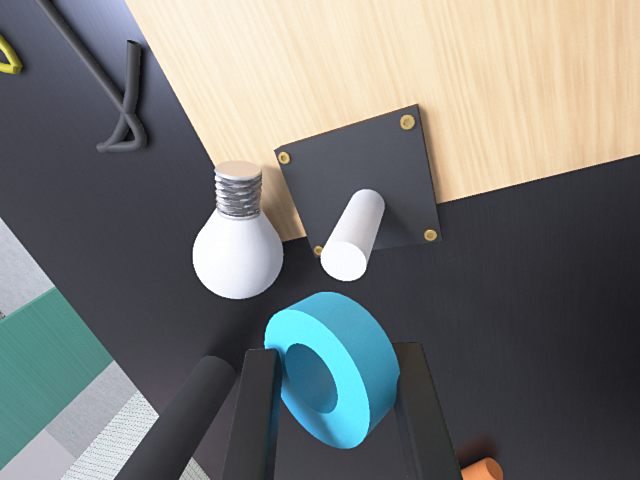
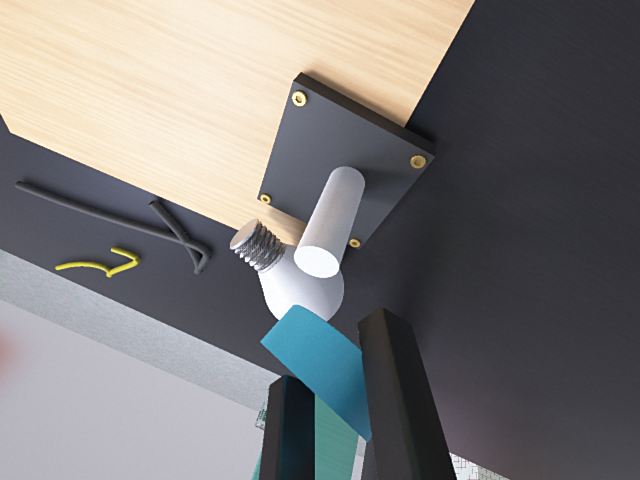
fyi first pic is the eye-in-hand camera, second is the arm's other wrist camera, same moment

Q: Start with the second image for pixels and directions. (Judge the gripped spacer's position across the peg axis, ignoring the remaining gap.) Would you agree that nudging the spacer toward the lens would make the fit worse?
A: No

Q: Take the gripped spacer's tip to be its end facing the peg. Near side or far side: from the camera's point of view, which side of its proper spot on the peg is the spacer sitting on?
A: Far side

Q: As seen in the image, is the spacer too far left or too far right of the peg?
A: Too far right

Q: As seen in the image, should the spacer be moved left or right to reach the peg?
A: Left

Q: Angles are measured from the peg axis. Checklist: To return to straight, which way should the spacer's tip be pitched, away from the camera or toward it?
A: The tip should be pitched 18° away from the camera.

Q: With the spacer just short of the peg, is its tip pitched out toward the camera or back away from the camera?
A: Out toward the camera

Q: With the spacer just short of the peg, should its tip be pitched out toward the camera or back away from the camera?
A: Back away from the camera

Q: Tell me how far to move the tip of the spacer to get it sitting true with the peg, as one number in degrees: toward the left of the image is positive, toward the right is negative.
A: 22°
